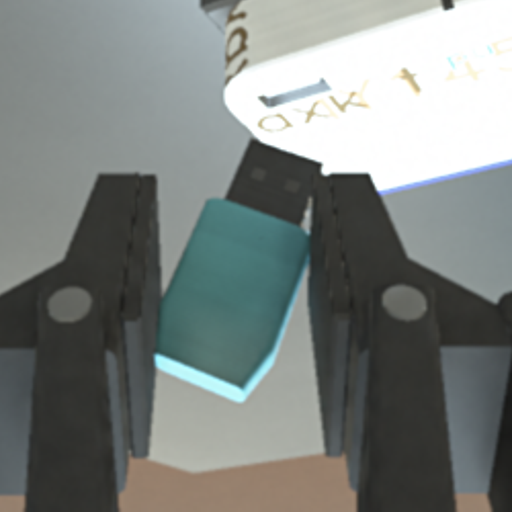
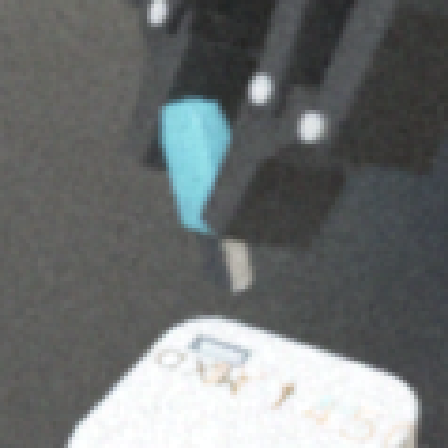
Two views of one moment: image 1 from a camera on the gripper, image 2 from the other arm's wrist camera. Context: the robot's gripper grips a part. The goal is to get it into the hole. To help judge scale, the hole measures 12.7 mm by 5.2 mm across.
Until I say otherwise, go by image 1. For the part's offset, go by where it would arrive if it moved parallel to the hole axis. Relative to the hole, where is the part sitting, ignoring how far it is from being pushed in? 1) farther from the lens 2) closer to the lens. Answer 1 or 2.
2

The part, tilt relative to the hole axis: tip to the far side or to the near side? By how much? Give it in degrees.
far side, 2.4 deg

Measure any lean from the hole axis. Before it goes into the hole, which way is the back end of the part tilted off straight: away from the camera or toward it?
The back end is tilted 2.4° toward the camera.

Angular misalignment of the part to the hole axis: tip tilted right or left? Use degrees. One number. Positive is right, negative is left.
21.8

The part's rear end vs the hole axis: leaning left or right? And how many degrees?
left, 21.8 deg

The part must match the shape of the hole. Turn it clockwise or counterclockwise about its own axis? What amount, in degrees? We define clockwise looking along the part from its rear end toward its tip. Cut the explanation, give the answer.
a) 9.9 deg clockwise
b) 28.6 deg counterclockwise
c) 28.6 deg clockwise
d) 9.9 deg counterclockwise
b

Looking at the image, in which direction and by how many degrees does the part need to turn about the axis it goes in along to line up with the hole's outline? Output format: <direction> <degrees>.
counterclockwise 28.6

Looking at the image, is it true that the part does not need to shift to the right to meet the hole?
No

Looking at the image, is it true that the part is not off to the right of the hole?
Yes

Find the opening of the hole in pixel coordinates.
(294, 93)

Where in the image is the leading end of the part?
(287, 155)

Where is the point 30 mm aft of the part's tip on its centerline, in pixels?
(213, 340)

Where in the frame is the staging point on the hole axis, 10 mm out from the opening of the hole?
(297, 146)

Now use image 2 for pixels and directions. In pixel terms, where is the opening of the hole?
(219, 350)

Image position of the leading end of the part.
(229, 282)

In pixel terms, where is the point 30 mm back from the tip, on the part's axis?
(196, 132)

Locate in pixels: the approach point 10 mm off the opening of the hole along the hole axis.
(218, 310)

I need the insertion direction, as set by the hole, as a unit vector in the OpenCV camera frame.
[-0.03, 0.76, 0.65]

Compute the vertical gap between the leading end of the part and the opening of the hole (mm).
14.0 mm

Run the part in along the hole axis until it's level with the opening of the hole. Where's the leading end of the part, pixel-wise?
(231, 337)

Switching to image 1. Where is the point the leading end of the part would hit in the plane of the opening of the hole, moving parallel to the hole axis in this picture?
(283, 79)

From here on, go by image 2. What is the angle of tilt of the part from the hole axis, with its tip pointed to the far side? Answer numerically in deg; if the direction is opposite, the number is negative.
-19.3

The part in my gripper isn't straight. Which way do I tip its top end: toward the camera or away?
Toward the camera.
